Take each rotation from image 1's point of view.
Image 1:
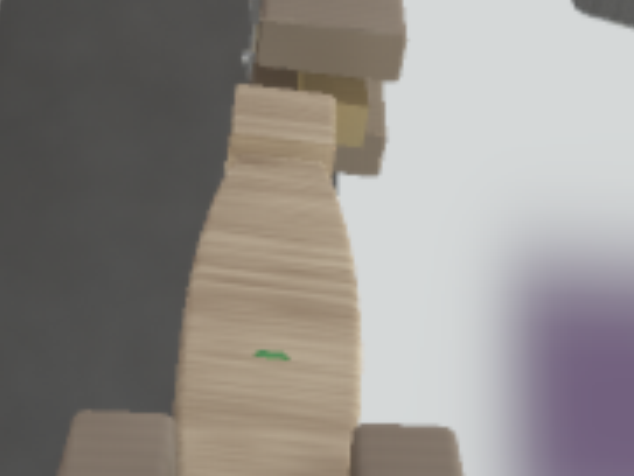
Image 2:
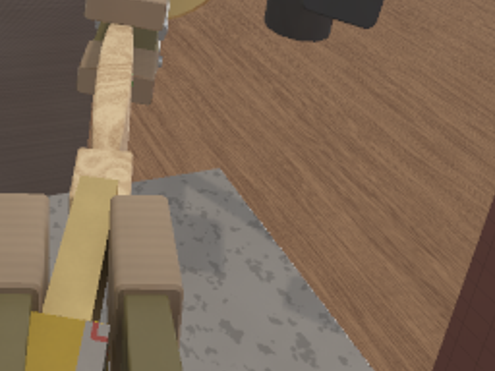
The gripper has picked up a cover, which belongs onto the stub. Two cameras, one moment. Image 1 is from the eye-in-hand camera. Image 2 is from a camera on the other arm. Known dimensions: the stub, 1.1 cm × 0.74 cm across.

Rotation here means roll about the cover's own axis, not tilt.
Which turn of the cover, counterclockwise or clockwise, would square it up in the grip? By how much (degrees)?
4° counterclockwise
